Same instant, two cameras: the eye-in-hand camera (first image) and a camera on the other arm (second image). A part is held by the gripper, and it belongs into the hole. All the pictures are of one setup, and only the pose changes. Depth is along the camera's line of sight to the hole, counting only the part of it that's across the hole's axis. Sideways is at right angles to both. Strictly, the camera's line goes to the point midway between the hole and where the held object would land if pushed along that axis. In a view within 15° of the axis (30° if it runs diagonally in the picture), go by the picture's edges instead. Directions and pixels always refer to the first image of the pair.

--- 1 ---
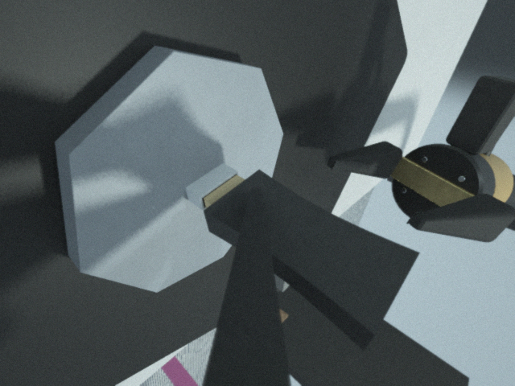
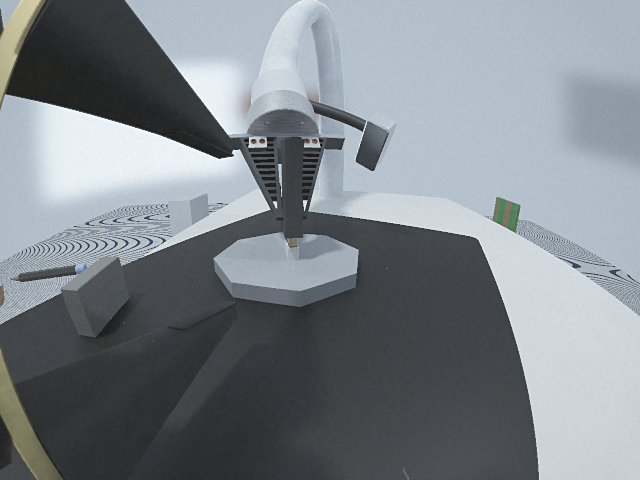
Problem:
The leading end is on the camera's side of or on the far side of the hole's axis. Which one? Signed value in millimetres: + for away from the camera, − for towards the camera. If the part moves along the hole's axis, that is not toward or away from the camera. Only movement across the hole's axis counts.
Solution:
0

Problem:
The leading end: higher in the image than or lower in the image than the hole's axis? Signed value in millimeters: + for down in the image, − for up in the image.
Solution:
0

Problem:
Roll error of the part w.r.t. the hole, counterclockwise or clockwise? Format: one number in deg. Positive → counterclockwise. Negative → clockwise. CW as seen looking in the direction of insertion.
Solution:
0

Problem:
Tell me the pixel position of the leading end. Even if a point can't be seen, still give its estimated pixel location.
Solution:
(221, 190)

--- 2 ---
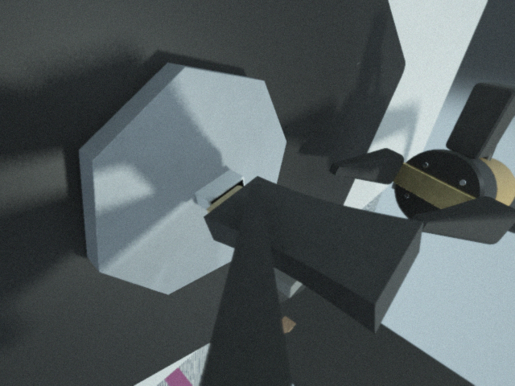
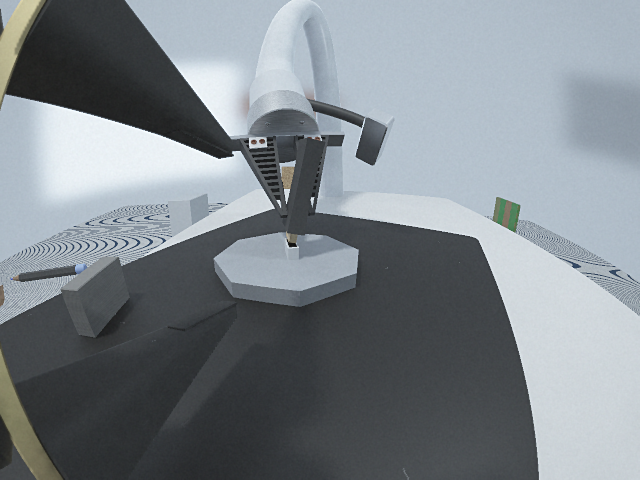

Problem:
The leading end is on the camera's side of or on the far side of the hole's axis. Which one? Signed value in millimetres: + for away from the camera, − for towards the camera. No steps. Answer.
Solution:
-3

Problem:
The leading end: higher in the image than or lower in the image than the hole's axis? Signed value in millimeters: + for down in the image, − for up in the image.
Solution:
4

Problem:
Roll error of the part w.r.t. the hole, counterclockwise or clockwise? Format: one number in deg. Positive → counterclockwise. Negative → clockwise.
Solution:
1

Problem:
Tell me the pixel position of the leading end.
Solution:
(223, 201)

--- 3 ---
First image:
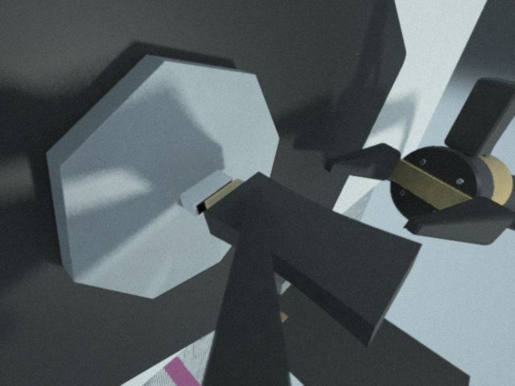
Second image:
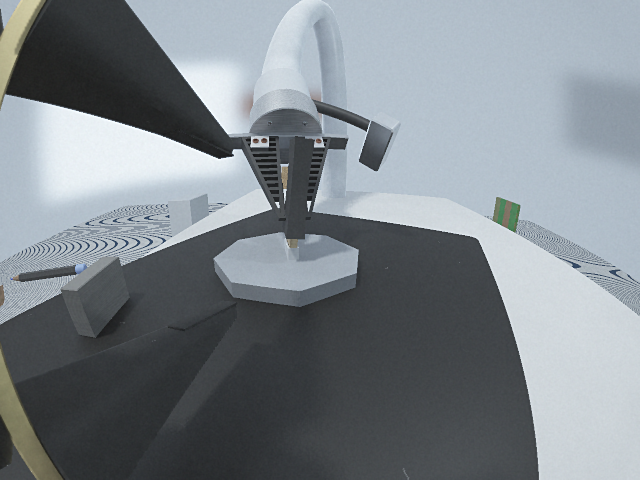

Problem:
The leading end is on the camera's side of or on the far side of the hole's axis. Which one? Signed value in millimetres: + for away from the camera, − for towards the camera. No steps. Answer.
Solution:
2

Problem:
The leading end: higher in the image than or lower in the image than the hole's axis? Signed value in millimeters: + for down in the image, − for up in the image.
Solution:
-3

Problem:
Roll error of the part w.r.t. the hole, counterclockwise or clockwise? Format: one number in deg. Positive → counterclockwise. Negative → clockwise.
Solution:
0

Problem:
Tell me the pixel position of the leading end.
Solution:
(222, 193)

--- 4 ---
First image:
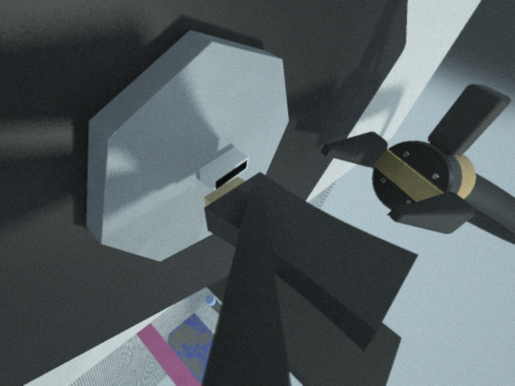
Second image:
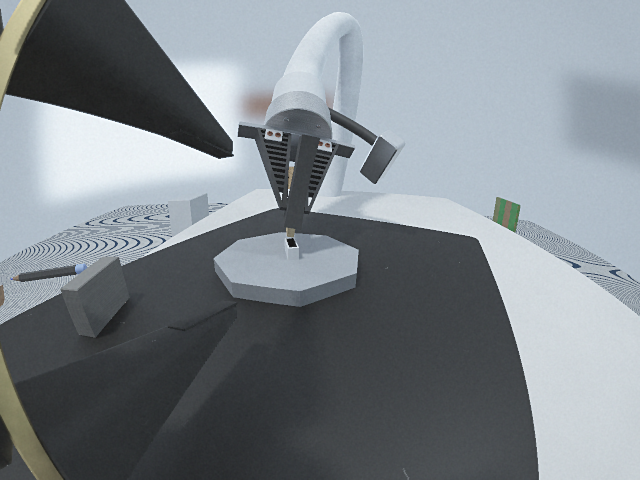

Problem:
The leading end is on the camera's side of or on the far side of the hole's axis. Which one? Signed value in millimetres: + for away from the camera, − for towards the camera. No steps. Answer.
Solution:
-6

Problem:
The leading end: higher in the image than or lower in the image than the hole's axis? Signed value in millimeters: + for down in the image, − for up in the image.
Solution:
10

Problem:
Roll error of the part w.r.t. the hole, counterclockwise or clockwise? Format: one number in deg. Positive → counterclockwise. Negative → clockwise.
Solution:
-5

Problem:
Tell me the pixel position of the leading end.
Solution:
(221, 191)
